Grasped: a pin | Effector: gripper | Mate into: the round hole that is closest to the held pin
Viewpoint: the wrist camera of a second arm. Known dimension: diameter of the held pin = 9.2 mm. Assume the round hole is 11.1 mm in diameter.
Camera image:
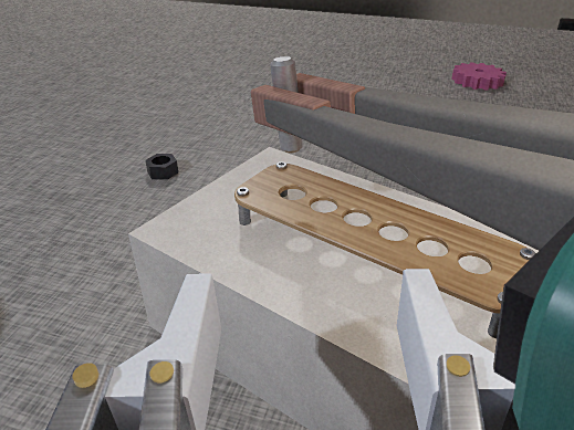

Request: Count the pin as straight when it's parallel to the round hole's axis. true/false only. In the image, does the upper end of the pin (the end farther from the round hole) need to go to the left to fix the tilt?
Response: false
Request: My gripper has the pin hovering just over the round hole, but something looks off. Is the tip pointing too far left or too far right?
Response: Too far right.
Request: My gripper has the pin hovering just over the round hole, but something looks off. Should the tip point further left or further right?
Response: Further left.
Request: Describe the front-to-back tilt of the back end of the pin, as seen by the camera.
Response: Leaning away from the camera
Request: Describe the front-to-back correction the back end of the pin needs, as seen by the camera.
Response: Leaning toward the camera
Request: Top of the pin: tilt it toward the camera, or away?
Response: Toward
